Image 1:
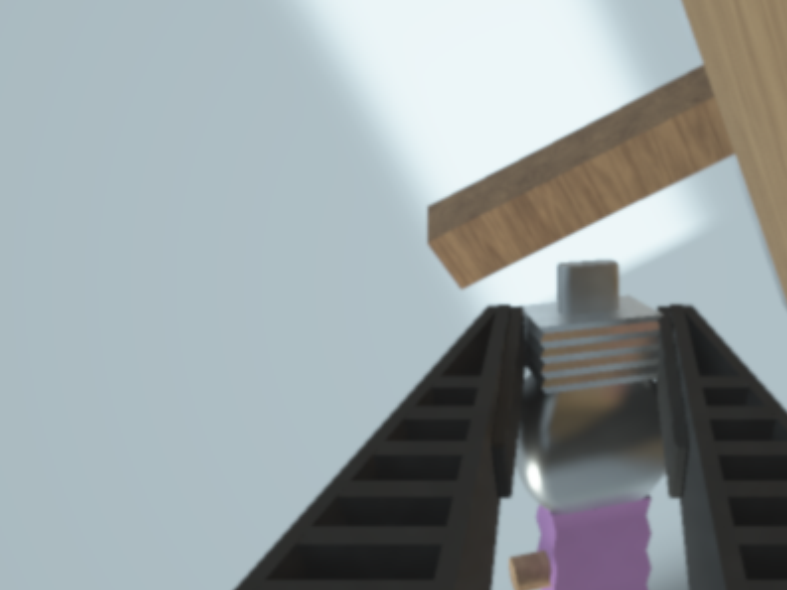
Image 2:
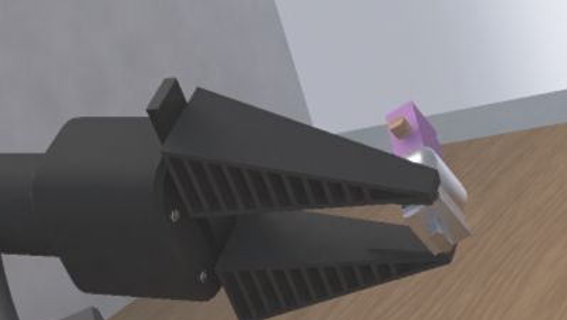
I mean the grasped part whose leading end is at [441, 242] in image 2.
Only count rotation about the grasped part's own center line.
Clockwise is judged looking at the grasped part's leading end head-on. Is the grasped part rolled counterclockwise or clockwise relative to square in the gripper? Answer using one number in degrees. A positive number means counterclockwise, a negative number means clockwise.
18
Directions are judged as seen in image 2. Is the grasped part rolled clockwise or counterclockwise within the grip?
counterclockwise
